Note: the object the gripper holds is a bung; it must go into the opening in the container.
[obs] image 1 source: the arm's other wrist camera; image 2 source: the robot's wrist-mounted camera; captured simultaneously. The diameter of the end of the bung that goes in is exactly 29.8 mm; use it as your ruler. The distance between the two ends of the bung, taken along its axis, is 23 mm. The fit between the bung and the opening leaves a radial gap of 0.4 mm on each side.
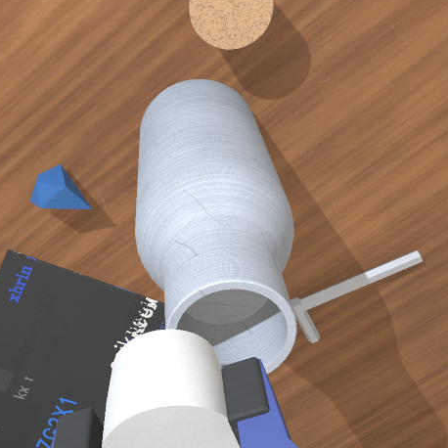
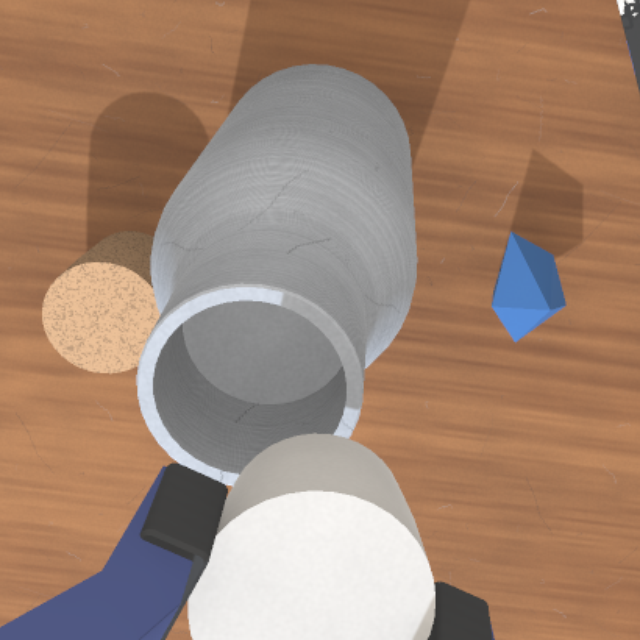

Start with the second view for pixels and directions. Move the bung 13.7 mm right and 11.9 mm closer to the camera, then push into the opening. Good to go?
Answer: No. That move goes the wrong way. Tilt the bung's tail end 2 deg left and 7 deg farther from the camera, pivoting on its leading end. Shift the bung 13.7 mm left and 11.9 mm closer to the camera. Then push it straight in.
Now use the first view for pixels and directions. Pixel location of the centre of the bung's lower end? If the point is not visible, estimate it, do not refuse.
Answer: (165, 366)
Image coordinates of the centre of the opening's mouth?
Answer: (231, 335)
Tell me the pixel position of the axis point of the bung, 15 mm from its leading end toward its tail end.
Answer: (170, 418)
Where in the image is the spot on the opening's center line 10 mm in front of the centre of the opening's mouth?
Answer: (235, 361)
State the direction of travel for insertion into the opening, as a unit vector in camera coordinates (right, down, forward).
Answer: [-0.03, -0.41, 0.91]
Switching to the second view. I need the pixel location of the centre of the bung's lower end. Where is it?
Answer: (315, 517)
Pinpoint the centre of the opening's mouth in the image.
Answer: (250, 390)
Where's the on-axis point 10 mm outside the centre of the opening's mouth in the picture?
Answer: (241, 422)
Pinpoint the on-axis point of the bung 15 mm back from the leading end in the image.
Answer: (314, 571)
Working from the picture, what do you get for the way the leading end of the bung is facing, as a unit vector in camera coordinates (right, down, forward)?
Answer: [-0.09, -0.15, 0.98]
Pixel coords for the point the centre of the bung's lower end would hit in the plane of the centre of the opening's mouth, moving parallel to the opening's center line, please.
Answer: (321, 469)
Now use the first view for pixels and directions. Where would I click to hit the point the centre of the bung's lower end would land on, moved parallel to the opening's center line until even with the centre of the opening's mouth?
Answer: (164, 332)
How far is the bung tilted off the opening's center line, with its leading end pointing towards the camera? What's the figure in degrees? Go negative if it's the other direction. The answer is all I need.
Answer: 7
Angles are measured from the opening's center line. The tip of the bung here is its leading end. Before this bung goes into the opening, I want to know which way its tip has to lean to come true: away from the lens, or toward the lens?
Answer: Away from the lens
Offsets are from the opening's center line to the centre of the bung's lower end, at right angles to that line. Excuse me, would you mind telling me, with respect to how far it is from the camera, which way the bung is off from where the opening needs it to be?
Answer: Too near the camera
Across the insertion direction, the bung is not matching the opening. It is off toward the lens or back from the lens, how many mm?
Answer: Toward the lens, 3.0 mm.
